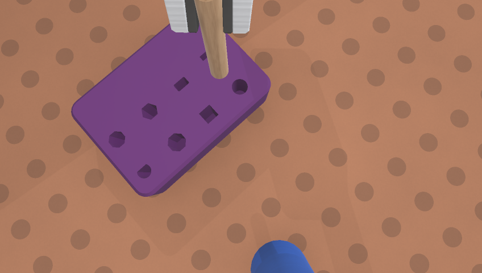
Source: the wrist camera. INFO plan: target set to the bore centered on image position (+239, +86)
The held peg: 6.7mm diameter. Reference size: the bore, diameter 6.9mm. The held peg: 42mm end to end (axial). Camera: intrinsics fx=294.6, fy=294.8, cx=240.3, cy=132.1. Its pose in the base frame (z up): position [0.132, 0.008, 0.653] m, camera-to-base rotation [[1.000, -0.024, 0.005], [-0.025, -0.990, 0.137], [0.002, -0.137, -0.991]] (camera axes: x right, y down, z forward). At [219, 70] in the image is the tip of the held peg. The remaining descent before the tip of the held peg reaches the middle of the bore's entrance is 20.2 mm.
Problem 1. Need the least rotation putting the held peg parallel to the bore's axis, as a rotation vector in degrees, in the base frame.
[6, 0, 0]

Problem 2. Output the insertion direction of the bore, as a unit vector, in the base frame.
[0.00, 0.00, -1.00]

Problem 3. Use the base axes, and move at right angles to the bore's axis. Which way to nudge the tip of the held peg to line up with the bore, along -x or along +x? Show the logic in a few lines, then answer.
Move right ≈ 7.4 mm, along [1.00, 0.08, 0.00]
Move farther from the camera ≈ -0.8 mm, along [-0.08, 1.00, 0.00]
x: 7.4 × 1.0 + -0.8 × -0.08 = 7.5 mm
=> +x

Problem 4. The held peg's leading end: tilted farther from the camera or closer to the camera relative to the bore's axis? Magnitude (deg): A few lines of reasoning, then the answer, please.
If it were straight, the held peg would be seen about 20° from end-on
It's seen about 26° from end-on
Its top leans 26 - 20 = 6° farther from the camera, so its leading end points closer to the camera
=> Closer, 6°

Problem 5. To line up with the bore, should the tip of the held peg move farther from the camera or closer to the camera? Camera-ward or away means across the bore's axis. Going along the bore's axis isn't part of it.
Closer

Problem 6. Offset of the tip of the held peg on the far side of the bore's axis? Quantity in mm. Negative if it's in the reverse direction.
0.8
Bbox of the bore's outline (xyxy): [231, 79, 247, 94]
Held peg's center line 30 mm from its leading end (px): [211, 20]
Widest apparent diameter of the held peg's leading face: 18 px
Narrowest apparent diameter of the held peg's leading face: 17 px
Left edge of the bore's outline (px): [231, 87]
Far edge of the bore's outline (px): [238, 79]
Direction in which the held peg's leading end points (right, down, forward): [0.00, 0.24, 0.97]
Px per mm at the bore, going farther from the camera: 2.2
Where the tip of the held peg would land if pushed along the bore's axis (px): [222, 86]
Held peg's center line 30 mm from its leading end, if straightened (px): [211, 31]
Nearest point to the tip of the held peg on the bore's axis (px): [239, 70]
